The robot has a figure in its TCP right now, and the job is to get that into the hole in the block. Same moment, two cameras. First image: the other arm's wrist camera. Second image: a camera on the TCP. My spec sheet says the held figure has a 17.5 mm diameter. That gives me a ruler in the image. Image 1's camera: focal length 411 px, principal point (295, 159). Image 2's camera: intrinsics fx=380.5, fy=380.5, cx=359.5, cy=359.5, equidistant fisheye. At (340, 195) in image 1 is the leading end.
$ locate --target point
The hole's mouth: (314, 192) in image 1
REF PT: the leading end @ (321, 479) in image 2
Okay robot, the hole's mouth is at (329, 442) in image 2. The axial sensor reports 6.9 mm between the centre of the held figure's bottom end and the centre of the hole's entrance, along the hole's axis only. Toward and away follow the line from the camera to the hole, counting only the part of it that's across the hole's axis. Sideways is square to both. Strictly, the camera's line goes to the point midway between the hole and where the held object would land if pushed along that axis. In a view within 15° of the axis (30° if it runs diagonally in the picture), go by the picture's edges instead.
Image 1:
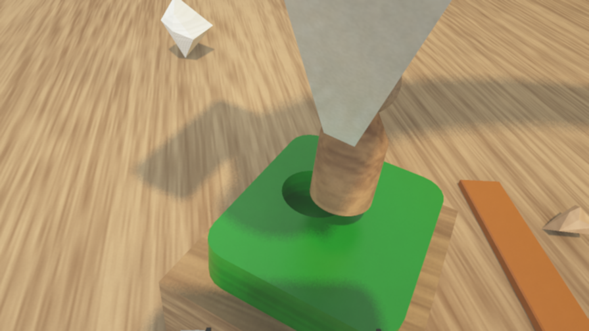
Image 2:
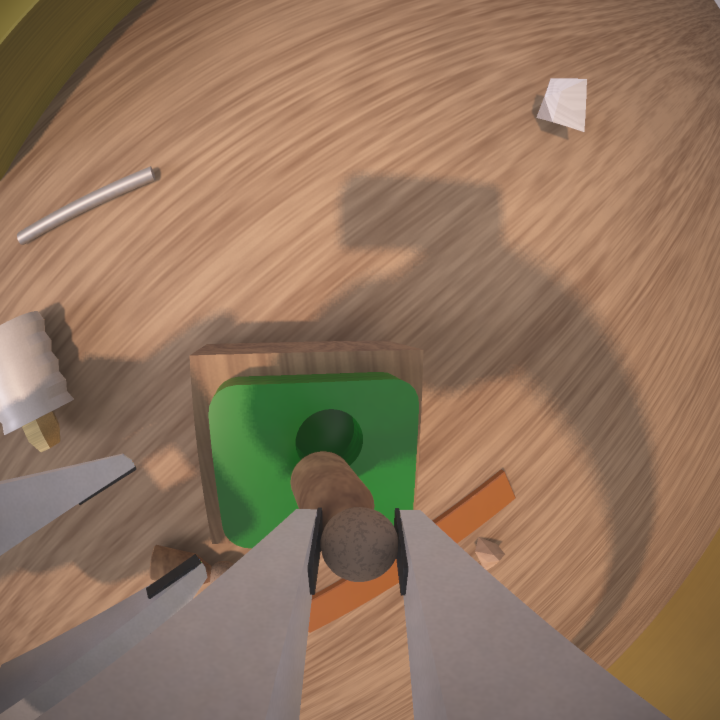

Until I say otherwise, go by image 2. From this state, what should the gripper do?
Swing the figure's tail end 4 degrees left, pivoting on its leading end. Move the figure 6.8 mm right and 6.8 mm to the near side. Then guide it straight in.
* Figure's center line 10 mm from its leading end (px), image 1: (347, 167)
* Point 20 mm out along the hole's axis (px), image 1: (325, 140)
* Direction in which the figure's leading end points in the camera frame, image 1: [-0.11, 0.81, 0.57]
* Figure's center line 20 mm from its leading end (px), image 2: (339, 511)
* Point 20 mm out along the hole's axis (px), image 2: (344, 469)
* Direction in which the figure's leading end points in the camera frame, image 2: [-0.31, -0.09, 0.95]
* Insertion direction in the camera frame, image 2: [-0.25, -0.13, 0.96]
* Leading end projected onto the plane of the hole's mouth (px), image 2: (317, 470)
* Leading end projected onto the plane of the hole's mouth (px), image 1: (336, 212)
